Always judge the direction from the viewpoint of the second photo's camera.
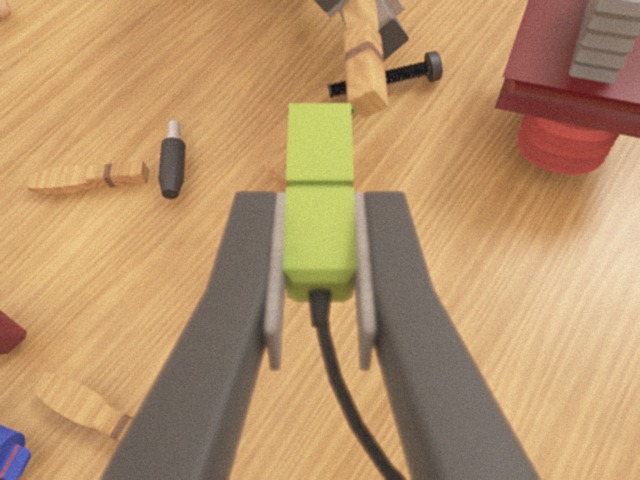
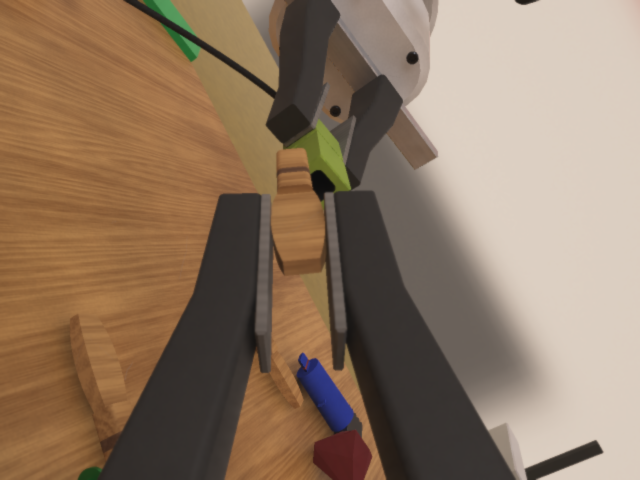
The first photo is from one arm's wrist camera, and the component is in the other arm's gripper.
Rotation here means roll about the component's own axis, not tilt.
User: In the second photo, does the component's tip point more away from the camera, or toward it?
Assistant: Away
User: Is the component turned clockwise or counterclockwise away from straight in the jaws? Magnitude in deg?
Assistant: Counterclockwise, 4°
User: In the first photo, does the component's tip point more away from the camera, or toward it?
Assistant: Toward
